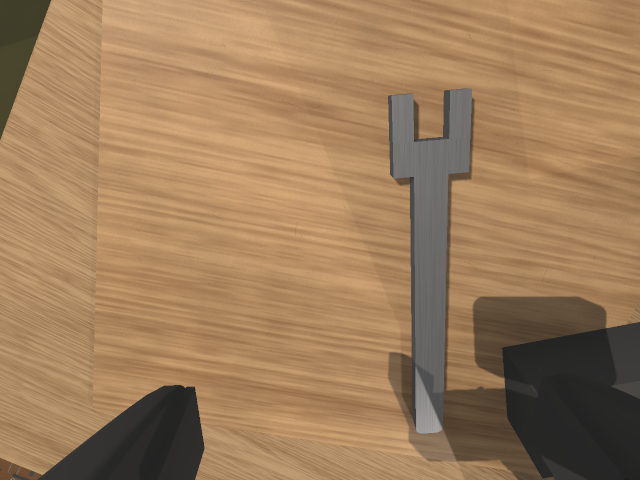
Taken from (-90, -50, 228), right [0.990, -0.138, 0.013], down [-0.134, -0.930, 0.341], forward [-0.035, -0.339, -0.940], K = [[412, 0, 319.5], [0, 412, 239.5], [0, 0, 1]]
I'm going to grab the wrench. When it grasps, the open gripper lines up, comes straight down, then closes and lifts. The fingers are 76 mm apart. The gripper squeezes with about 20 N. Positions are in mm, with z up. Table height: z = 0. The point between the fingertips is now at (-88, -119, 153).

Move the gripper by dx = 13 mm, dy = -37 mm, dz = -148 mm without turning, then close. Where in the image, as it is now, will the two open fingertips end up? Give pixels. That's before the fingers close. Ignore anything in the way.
(302, 277) and (430, 273)

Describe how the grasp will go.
A finger hits the wrench on the way in.
